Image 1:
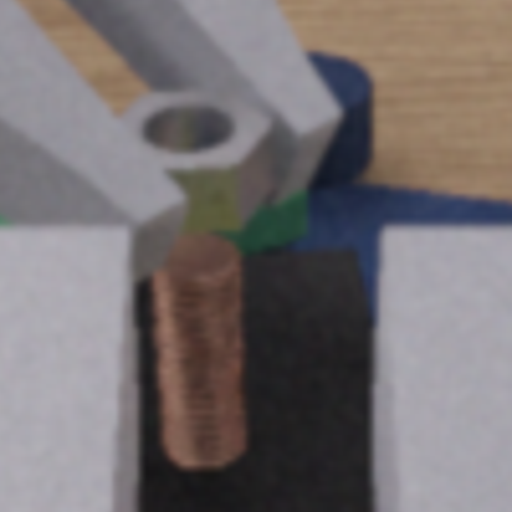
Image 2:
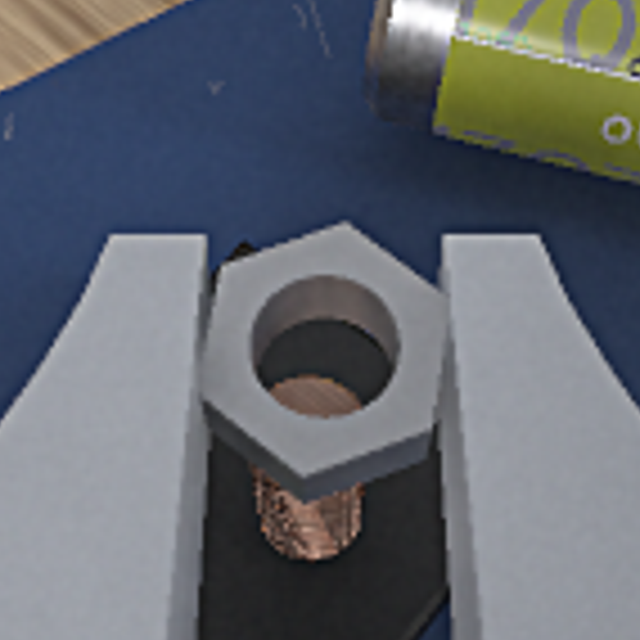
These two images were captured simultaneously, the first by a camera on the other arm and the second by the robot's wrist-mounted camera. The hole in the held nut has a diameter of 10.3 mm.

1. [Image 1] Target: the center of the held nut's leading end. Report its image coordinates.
(191, 194)

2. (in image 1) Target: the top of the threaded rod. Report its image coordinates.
(195, 255)

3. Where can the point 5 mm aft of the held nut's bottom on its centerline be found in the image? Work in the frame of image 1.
(189, 155)

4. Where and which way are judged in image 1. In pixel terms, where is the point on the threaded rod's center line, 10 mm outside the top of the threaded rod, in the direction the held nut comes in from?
(192, 180)

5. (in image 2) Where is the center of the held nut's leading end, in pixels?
(324, 383)

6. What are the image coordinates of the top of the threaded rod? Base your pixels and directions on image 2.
(308, 433)

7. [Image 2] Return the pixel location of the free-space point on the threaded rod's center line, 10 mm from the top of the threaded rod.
(306, 395)

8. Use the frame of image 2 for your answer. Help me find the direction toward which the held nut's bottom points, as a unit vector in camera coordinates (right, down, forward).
[0.00, 0.35, 0.94]

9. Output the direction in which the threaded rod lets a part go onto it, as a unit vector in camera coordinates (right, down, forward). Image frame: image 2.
[0.00, 0.35, 0.94]

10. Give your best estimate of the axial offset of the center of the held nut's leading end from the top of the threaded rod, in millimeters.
9.3 mm

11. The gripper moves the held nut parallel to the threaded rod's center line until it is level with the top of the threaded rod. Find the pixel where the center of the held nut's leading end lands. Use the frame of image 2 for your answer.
(324, 419)

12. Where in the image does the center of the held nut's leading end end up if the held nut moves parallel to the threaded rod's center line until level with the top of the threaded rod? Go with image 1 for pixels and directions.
(194, 264)

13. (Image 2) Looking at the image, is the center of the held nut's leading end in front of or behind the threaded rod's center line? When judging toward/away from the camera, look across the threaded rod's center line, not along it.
behind

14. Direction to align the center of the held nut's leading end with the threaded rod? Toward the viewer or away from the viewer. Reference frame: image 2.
toward

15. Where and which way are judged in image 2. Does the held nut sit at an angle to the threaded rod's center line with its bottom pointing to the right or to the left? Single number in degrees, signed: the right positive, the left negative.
0.0
